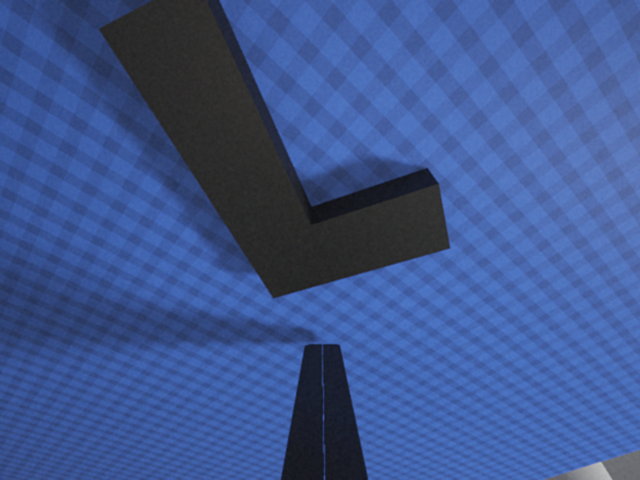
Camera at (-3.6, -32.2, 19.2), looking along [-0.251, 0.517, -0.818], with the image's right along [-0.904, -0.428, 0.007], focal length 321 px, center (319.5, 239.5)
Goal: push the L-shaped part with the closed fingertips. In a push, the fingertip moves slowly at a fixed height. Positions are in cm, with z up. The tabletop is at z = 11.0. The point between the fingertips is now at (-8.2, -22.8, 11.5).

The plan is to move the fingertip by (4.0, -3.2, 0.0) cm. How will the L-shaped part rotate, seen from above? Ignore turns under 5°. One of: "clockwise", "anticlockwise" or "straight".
clockwise

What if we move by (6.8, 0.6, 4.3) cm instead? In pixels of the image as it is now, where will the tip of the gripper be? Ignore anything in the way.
(48, 446)

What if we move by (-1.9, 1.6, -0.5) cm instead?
(345, 371)

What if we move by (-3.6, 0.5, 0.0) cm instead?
(394, 378)
